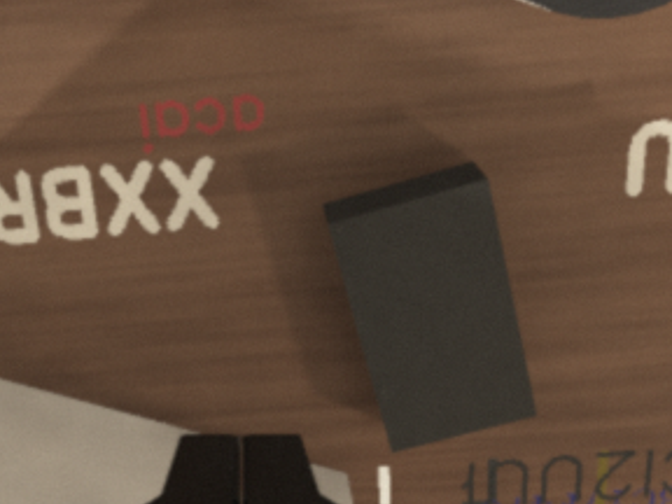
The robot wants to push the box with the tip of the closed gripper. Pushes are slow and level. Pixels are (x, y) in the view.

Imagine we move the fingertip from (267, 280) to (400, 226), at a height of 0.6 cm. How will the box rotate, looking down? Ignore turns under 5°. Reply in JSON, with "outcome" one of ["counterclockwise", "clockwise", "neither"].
{"outcome": "clockwise"}
